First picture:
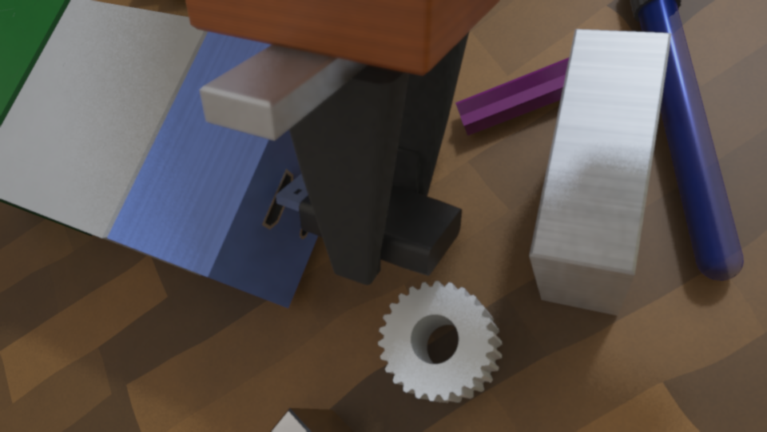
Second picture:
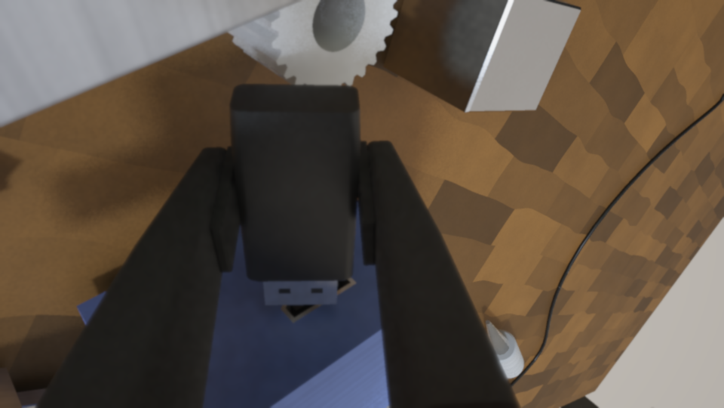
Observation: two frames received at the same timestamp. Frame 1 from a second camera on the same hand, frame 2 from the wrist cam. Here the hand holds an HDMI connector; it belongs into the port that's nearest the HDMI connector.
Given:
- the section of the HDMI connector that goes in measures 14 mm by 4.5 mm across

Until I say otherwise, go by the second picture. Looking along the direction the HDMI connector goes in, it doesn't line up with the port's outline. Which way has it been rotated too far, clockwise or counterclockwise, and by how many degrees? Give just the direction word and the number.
clockwise 37

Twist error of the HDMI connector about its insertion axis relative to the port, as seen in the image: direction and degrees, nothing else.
clockwise 37°

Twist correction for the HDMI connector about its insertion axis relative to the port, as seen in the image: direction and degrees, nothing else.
counterclockwise 37°

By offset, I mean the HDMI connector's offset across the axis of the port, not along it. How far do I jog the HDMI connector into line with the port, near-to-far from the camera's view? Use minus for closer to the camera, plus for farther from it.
+2.9 mm

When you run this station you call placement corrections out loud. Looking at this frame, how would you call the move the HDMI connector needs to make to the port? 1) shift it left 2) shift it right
2

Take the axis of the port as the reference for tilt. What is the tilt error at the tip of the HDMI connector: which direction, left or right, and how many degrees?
Left, 2°

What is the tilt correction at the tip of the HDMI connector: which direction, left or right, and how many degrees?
Right, 2°
